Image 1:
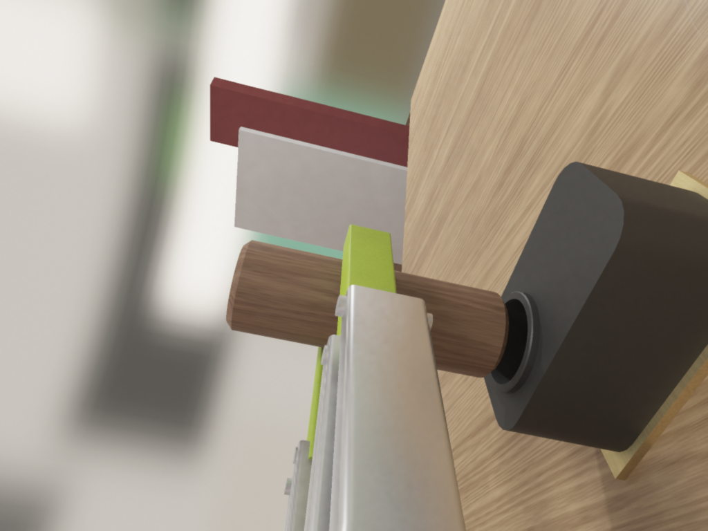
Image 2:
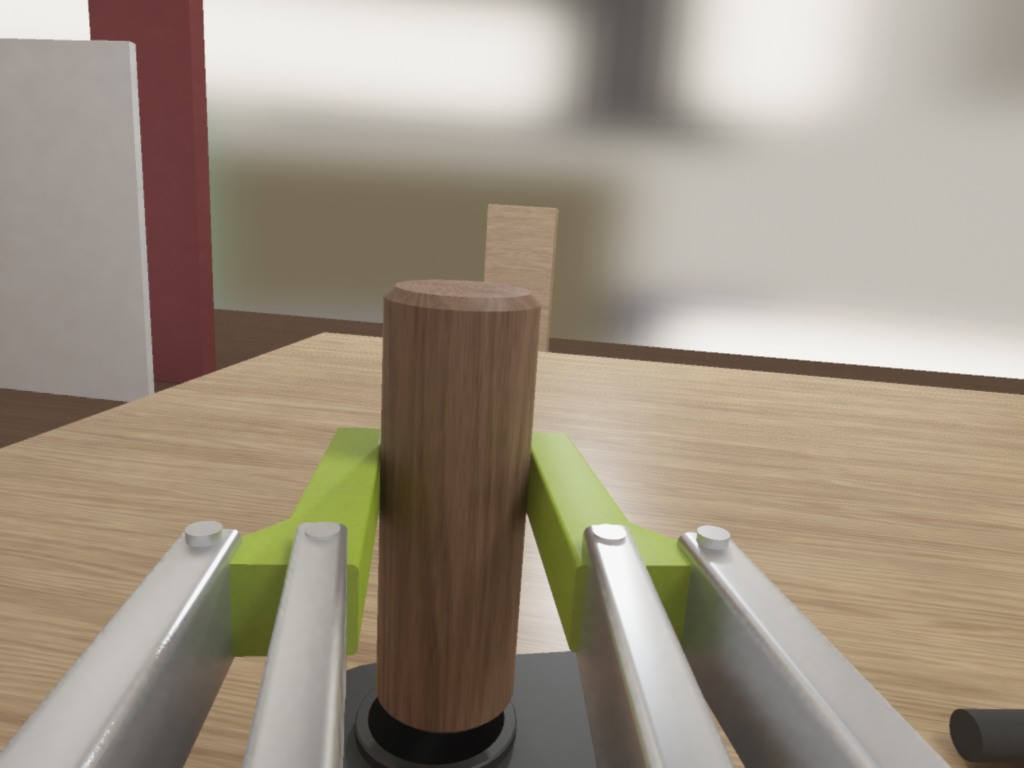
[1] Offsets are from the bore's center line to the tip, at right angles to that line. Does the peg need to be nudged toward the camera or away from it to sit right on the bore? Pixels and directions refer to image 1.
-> Away from it
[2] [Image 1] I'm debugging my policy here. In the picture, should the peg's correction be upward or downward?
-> Downward
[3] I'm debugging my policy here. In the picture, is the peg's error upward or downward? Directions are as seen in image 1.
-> Upward
